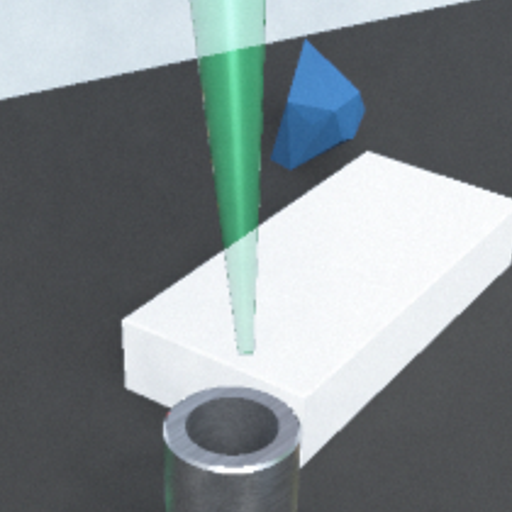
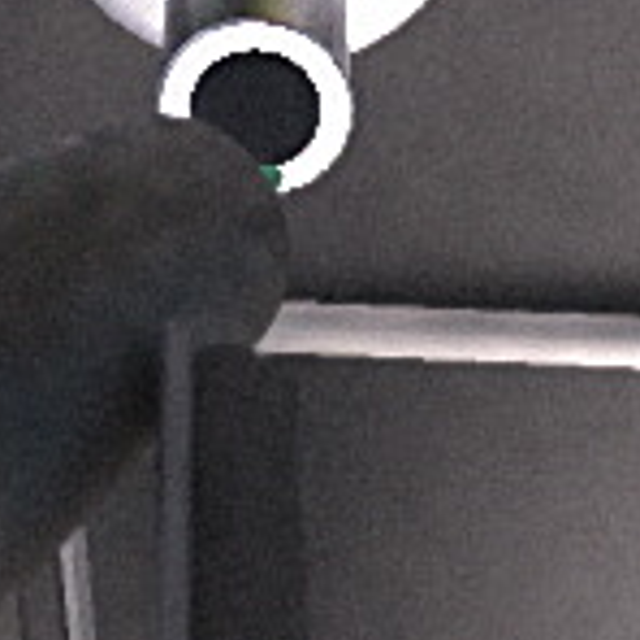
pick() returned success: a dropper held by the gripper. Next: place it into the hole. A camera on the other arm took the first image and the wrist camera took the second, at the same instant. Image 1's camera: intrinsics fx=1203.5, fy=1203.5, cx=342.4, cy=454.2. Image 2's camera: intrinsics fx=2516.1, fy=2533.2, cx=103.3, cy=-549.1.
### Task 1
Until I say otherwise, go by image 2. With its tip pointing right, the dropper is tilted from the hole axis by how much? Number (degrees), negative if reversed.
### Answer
9
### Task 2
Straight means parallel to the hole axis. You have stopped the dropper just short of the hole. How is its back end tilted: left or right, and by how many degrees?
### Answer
Left, 9°
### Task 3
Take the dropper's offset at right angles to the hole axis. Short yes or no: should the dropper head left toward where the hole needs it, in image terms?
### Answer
Yes
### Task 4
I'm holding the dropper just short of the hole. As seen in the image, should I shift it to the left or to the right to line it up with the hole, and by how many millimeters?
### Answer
To the left, 1.4 mm
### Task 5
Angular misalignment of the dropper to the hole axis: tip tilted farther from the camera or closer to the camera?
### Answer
farther
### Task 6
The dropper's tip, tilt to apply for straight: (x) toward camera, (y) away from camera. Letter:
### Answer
x
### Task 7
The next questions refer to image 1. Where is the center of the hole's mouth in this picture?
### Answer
[232, 425]
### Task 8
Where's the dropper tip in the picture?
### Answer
[245, 353]
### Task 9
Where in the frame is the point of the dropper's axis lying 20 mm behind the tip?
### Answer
[236, 172]
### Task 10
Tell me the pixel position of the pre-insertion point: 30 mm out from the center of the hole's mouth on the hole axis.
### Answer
[235, 197]
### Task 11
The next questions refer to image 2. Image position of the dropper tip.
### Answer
[272, 176]
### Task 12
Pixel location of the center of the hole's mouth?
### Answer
[255, 109]
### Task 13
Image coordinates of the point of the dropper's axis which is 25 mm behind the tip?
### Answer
[218, 212]
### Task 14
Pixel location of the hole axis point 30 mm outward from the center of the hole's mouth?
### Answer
[254, 319]
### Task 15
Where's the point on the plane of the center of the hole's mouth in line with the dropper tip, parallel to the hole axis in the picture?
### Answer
[272, 109]
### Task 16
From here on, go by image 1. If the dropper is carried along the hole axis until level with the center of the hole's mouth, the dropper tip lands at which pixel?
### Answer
[244, 426]
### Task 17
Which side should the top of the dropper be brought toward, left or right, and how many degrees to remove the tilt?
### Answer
Right, 4°
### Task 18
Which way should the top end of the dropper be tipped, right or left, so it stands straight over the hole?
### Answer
It should be tipped right.
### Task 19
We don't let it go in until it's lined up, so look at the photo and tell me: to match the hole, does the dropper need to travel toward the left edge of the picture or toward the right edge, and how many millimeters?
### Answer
Toward the left edge, 1.4 mm
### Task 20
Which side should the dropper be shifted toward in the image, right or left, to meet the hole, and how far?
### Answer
Left, 1.4 mm
